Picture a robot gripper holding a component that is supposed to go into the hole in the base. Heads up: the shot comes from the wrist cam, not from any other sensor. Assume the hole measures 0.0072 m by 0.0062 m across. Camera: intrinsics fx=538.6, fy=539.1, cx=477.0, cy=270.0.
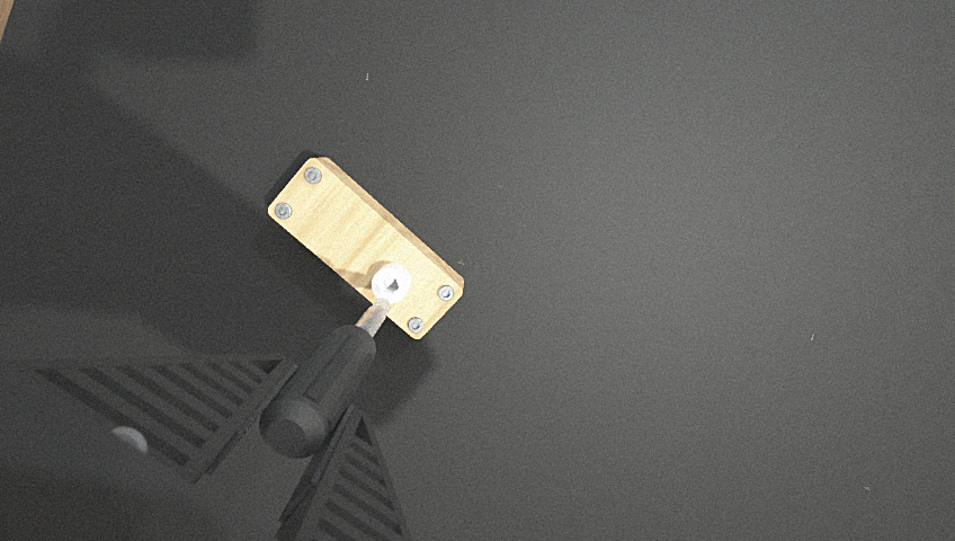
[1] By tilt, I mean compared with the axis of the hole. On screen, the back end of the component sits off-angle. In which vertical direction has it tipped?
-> Down
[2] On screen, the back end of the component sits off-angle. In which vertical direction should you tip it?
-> Up
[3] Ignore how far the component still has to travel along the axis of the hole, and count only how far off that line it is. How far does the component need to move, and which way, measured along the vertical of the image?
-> 3.5 mm toward the top
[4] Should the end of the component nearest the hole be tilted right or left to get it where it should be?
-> left
